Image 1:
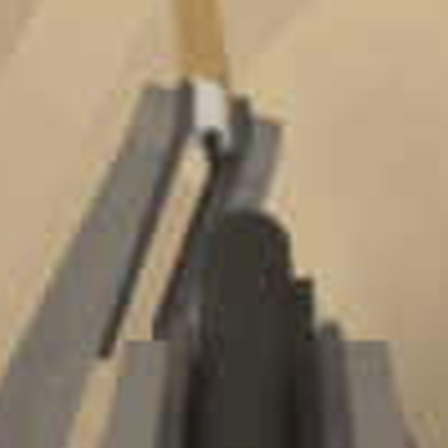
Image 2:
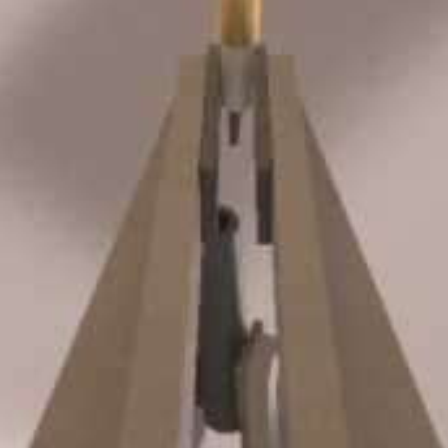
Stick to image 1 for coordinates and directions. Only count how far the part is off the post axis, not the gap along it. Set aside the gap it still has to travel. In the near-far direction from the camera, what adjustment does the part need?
Move it nearer the camera.
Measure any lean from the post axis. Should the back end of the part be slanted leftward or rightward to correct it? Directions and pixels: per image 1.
It should be slanted rightward.
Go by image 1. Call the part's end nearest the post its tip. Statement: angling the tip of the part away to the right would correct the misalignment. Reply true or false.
false
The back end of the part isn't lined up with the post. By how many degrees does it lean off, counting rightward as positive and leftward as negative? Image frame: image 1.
-4°
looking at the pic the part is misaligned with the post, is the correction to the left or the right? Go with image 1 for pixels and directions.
to the left
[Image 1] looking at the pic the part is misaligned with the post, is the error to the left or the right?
to the right
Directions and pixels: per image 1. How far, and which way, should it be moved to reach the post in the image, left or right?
2.6 mm left
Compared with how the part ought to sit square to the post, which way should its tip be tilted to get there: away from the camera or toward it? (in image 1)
Toward it
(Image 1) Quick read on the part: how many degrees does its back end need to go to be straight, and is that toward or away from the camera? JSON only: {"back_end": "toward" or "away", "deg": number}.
{"back_end": "away", "deg": 3}
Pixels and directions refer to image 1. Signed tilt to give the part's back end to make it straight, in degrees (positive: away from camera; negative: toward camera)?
+3°
